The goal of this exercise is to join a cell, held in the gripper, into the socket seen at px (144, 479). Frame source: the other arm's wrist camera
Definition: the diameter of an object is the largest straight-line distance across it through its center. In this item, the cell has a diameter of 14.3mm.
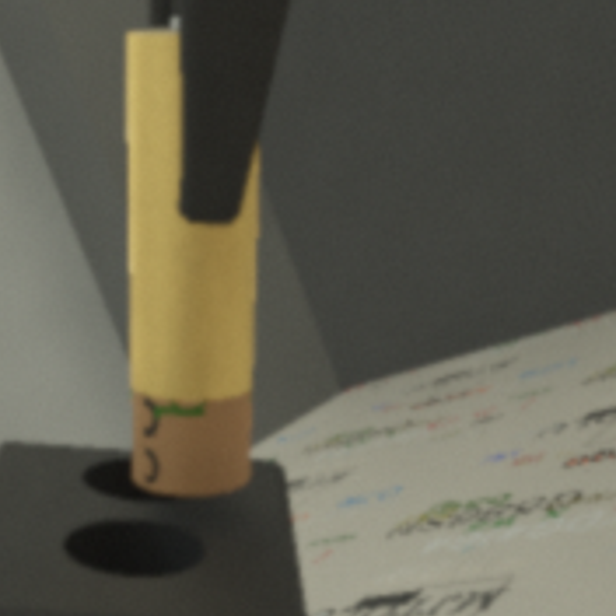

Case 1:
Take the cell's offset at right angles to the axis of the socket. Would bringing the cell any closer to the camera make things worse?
Yes
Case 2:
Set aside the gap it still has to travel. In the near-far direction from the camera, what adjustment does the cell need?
Move it farther from the camera.
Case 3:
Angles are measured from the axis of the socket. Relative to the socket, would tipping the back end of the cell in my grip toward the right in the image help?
Yes
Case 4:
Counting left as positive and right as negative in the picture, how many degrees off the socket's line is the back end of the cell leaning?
3.8°
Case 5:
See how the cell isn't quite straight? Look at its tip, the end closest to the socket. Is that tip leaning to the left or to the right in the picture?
Right
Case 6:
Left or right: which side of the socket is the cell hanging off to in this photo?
right
